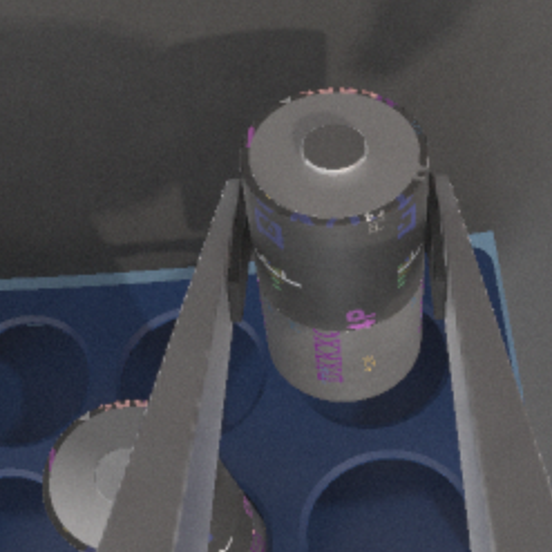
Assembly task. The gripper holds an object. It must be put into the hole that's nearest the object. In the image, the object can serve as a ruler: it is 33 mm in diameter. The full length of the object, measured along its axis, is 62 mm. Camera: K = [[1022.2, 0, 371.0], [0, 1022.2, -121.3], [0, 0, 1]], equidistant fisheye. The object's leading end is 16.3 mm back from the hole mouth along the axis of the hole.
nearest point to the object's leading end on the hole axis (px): (362, 324)
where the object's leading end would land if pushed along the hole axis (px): (354, 368)
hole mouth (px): (371, 356)
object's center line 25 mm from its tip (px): (340, 271)
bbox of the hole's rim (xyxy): [298, 293, 446, 423]
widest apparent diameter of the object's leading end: 152 px
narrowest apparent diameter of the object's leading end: 124 px

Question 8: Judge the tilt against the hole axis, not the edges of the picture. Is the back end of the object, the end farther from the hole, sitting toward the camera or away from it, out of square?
Away from it

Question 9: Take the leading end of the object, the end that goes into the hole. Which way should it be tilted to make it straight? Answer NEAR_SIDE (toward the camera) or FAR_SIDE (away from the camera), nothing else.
FAR_SIDE

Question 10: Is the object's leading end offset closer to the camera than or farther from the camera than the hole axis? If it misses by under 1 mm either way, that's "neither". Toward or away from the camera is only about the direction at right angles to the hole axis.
closer
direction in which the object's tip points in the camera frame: [0.01, 0.85, 0.53]
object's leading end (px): (344, 337)
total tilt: 8°
